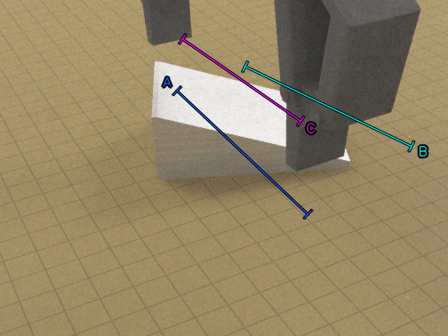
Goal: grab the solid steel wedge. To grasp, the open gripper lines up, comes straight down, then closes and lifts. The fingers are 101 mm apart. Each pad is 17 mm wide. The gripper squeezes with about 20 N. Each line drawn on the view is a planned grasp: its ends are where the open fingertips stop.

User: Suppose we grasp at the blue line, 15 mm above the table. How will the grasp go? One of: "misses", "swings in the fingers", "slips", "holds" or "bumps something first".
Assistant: bumps something first
